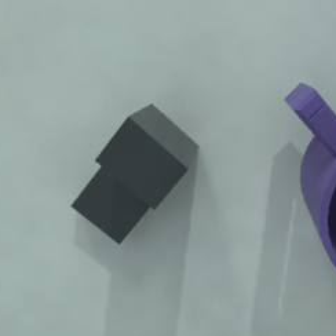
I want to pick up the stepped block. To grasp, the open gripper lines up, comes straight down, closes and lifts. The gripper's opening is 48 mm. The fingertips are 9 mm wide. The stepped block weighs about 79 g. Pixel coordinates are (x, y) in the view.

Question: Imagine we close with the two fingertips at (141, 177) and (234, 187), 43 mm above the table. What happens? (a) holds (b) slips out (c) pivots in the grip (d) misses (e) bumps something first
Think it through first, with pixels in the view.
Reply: Way in: a finger hits the stepped block at (130, 182).
Answer: e
